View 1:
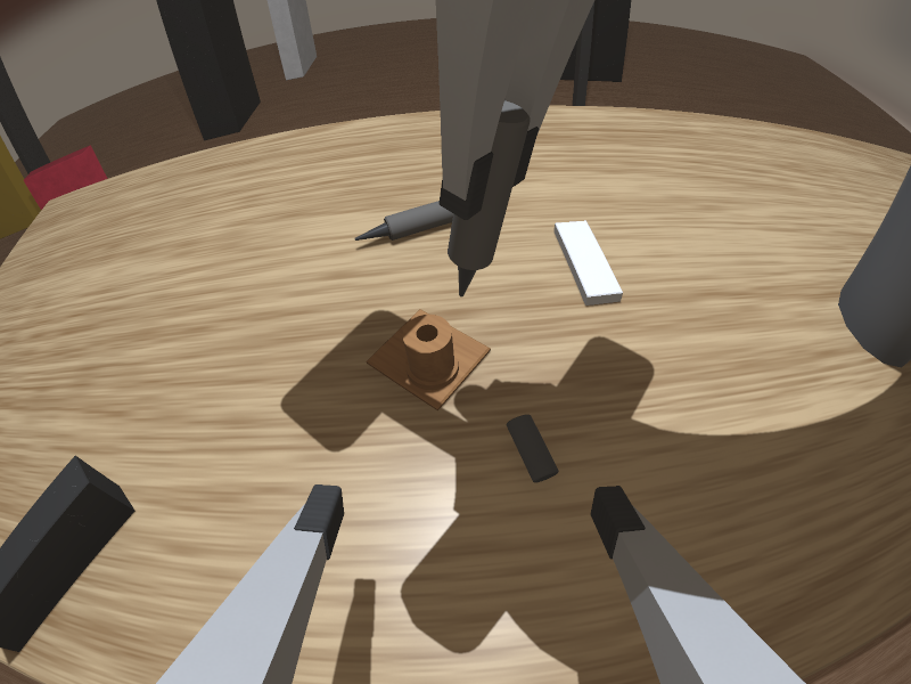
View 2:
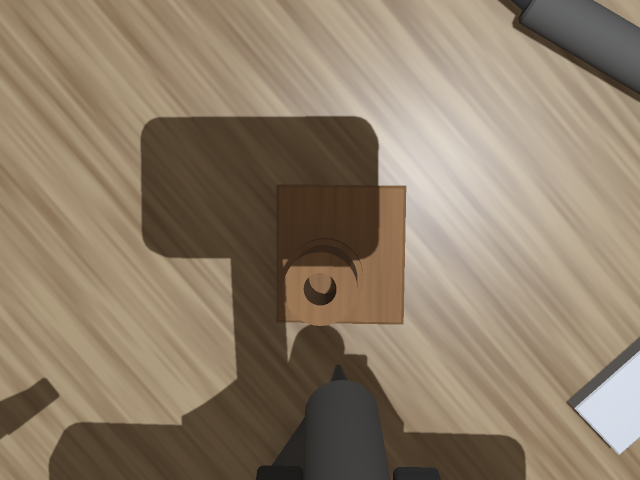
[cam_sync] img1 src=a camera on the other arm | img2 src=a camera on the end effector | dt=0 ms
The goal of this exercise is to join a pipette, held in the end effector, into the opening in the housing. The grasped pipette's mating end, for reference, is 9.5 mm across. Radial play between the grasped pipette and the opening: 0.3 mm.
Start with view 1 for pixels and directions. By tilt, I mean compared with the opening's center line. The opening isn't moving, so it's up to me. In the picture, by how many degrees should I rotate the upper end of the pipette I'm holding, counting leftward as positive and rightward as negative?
10°
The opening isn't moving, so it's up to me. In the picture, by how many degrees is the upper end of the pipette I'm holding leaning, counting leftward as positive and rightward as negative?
-10°
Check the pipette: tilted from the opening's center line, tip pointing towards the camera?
no
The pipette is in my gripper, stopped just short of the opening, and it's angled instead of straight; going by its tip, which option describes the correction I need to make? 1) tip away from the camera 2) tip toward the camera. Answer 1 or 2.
2
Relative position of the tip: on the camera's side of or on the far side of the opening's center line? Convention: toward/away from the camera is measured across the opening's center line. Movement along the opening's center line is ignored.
camera's side
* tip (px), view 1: [461, 295]
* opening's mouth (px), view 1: [427, 333]
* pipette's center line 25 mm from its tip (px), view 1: [471, 251]
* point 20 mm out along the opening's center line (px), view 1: [422, 303]
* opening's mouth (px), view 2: [320, 289]
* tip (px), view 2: [338, 367]
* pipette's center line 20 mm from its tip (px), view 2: [341, 405]
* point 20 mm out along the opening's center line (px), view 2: [315, 300]
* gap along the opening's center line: 29 mm
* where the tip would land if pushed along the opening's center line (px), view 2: [341, 341]
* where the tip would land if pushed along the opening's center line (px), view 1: [464, 339]
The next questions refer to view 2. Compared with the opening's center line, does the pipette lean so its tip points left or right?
left
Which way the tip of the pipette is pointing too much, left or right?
It points too much to the left.
